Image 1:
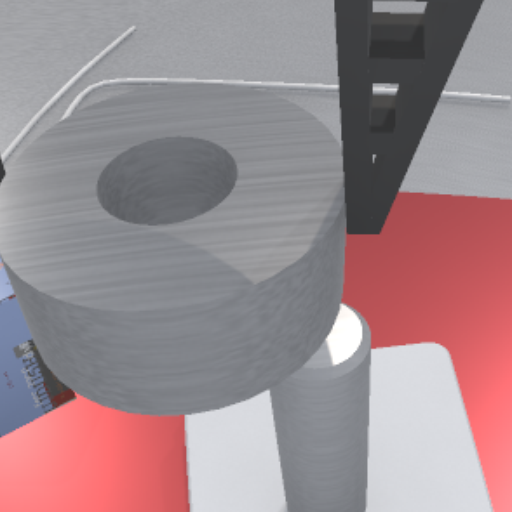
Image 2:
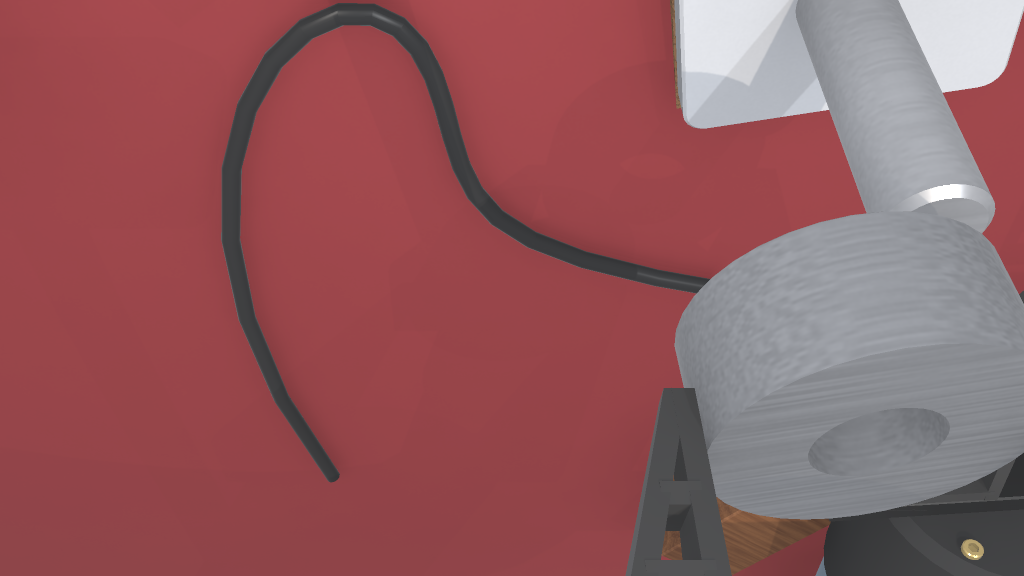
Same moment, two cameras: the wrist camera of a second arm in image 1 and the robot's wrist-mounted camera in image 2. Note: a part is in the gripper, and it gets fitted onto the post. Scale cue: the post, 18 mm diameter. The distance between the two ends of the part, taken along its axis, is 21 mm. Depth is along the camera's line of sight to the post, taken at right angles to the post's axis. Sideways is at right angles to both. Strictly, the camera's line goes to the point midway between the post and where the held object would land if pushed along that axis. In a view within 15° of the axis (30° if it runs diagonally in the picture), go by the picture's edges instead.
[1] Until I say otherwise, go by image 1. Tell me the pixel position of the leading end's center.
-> (184, 286)
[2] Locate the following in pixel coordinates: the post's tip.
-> (316, 332)
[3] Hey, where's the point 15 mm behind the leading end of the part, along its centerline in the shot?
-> (172, 212)
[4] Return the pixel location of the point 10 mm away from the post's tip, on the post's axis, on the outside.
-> (314, 291)
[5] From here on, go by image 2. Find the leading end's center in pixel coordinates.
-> (833, 318)
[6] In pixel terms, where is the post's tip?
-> (937, 230)
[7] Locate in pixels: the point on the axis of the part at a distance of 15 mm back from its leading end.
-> (863, 404)
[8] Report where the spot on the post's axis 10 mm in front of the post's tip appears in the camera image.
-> (958, 280)
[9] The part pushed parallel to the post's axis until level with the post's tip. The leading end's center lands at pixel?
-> (811, 246)
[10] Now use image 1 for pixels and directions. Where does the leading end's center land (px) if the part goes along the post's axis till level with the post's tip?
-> (198, 345)
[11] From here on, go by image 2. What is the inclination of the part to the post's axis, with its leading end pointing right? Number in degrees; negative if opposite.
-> -2
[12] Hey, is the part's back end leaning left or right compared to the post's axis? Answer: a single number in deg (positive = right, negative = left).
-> 2
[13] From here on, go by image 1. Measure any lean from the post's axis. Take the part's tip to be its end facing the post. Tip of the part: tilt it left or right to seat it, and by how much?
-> Right by 2°
